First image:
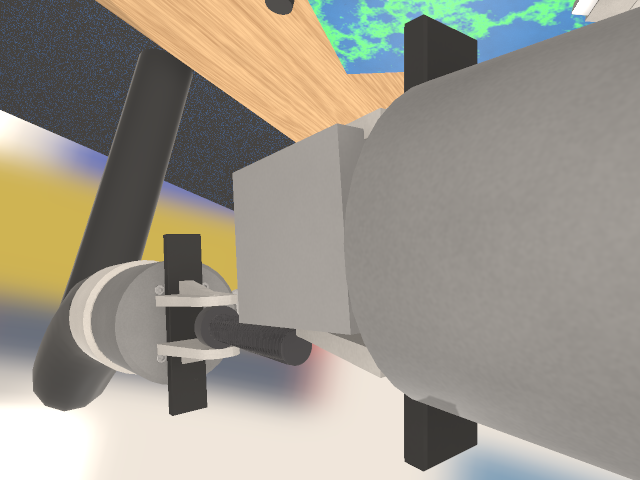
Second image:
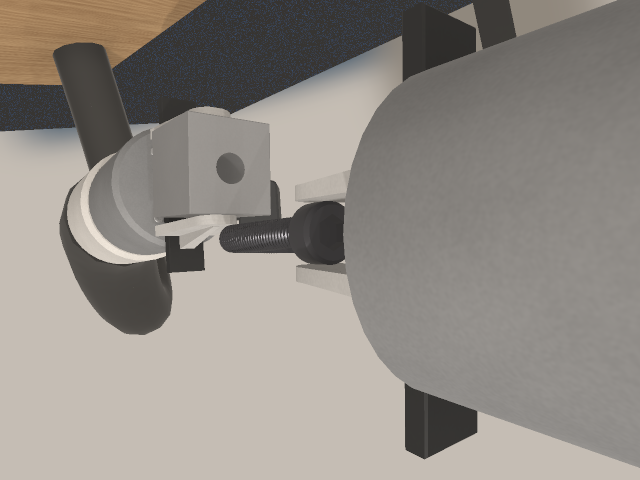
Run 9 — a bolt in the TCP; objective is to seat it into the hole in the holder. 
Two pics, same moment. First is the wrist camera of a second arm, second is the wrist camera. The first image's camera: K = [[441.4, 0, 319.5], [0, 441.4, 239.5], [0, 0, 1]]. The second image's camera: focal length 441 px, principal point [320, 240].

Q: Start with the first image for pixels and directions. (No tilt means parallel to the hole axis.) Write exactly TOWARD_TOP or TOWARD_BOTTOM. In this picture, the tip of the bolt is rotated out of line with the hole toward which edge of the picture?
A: TOWARD_BOTTOM
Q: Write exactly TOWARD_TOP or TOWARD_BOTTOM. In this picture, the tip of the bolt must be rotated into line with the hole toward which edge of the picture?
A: TOWARD_TOP
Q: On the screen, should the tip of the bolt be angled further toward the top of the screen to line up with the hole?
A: Yes
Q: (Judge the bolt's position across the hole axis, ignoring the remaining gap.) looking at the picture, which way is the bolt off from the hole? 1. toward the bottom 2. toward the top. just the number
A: 1
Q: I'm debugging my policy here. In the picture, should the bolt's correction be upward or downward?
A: Upward
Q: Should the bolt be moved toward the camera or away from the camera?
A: toward the camera
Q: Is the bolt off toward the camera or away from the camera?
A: away from the camera
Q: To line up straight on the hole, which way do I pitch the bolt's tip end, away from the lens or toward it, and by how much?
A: Away from the lens, 3°
